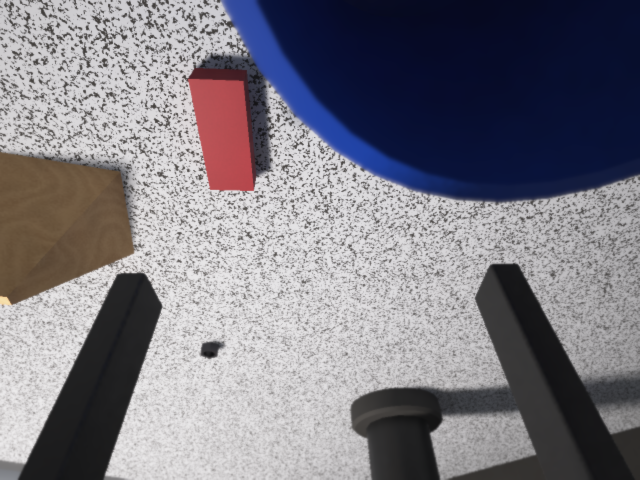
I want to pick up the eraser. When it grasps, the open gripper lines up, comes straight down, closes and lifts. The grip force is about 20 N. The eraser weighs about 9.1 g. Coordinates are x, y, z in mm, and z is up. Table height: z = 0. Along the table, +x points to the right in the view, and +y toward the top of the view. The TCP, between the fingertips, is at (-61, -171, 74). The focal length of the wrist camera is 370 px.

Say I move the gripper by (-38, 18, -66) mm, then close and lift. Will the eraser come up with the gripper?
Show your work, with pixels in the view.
Open fingertips: (97, 140) and (352, 134)
Their height above the table: 8 mm
Way in: clear.
The fingers overlap it by 4 mm from their tips.
Width at the pads: 20 mm
Once gripped, the pads press on it head-on.
Weight: about 9.1 g
Center of mass: (226, 134), 0 mm horizontally from the middle of where it's gripped
The pads can hold that.
Answer: Yes.

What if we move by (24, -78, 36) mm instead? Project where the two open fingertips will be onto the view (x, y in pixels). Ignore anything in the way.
(247, 476) and (509, 469)

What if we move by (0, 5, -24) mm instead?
(170, 230) and (463, 222)
